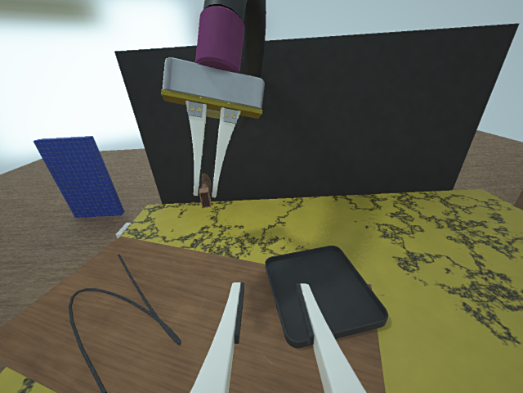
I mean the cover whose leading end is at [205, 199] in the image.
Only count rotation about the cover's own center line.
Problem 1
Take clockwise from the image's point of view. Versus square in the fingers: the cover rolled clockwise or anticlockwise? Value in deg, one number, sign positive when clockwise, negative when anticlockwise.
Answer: -14.9
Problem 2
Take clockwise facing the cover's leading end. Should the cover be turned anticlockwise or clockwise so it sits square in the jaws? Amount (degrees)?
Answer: clockwise, 14.9°
